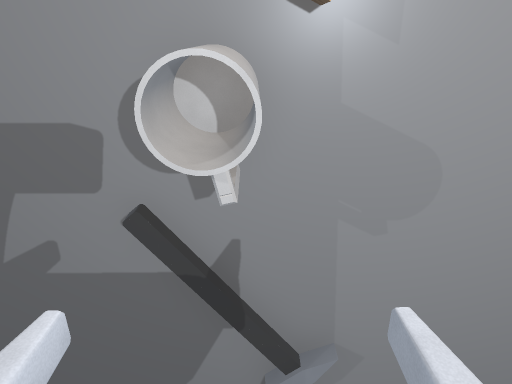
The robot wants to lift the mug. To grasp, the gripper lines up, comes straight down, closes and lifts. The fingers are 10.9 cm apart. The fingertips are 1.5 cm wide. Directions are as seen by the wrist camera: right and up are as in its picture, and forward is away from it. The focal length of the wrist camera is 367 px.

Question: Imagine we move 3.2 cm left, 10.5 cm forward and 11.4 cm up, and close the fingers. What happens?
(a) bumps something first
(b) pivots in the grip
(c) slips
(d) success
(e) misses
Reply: d

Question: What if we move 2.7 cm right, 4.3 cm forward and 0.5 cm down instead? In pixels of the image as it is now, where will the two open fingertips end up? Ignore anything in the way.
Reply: (175, 302) and (413, 300)

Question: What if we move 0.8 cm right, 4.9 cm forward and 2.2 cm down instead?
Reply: (137, 334) and (368, 332)

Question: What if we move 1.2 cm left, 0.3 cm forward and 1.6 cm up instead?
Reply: (38, 276) and (352, 273)

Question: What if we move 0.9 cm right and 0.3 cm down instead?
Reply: (93, 334) and (414, 331)
